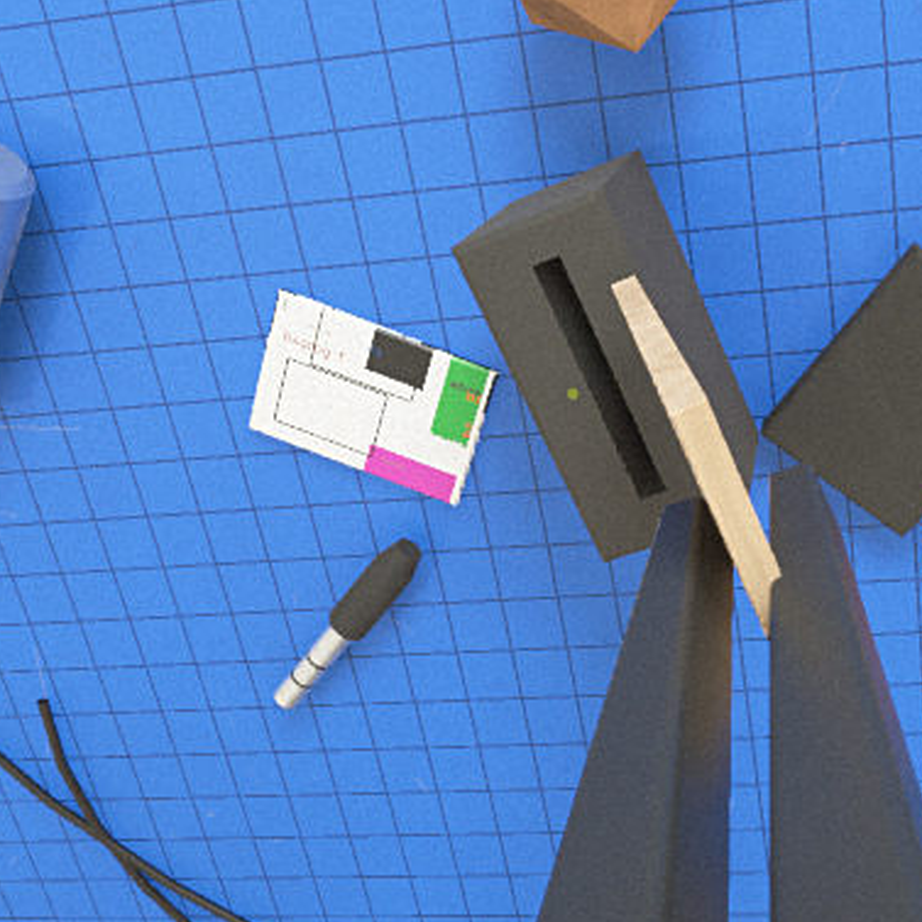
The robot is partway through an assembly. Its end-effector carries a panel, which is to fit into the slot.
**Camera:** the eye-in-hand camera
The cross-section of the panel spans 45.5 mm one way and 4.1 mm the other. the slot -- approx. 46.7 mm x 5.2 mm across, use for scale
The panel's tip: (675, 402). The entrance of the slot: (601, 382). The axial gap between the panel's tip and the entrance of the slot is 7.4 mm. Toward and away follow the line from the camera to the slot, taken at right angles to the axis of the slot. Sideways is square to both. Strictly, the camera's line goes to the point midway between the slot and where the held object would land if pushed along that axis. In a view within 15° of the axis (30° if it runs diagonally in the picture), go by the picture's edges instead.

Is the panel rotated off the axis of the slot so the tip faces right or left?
left
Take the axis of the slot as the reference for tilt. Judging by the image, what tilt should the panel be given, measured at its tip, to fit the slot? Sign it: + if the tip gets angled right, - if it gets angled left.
11°
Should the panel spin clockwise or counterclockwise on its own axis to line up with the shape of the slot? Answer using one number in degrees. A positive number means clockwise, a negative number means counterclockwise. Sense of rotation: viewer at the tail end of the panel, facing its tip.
0
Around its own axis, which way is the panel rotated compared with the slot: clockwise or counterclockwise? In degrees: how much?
0°
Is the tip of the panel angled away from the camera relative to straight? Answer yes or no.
yes
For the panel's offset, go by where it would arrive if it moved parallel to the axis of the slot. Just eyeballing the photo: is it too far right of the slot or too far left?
It's too far right.
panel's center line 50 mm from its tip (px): (726, 506)
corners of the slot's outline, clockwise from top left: (532, 267), (559, 256), (666, 491), (640, 500)
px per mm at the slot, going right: 5.7
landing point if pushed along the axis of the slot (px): (681, 387)
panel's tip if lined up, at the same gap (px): (593, 397)
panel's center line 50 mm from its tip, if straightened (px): (626, 540)
